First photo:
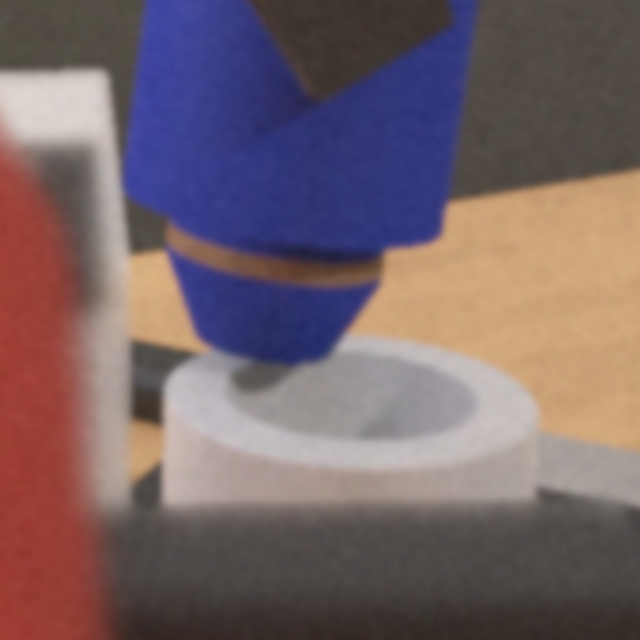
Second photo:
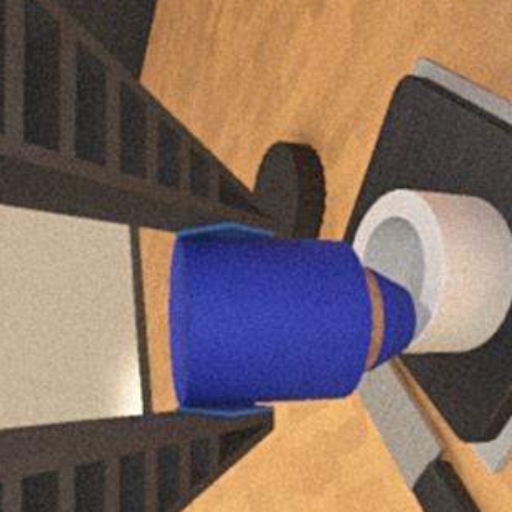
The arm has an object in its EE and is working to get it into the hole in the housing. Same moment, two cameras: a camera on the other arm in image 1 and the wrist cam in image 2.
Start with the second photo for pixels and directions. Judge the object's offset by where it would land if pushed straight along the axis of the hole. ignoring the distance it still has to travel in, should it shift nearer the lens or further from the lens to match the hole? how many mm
further from the lens, 7.8 mm
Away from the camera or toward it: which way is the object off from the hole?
toward
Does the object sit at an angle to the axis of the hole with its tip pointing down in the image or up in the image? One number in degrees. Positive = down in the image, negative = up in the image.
-1
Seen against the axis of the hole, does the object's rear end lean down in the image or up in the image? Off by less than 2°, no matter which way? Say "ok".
ok
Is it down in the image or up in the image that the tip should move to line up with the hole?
Up
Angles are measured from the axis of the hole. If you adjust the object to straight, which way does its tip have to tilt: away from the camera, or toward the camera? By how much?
Away from the camera, 7 degrees
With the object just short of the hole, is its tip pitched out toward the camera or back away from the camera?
Out toward the camera
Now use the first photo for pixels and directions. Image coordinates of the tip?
(262, 342)
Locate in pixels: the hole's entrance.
(350, 393)
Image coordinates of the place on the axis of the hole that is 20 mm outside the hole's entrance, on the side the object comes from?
(356, 222)
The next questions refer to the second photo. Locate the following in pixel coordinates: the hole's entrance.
(389, 272)
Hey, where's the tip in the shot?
(399, 318)
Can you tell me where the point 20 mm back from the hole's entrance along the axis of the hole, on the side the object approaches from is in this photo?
(321, 269)
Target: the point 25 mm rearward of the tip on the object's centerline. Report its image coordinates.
(303, 320)
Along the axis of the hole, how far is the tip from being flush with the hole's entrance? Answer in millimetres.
2.1 mm
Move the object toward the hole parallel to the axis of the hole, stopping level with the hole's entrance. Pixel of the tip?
(406, 319)
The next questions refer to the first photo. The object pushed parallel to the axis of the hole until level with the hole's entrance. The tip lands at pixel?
(261, 359)
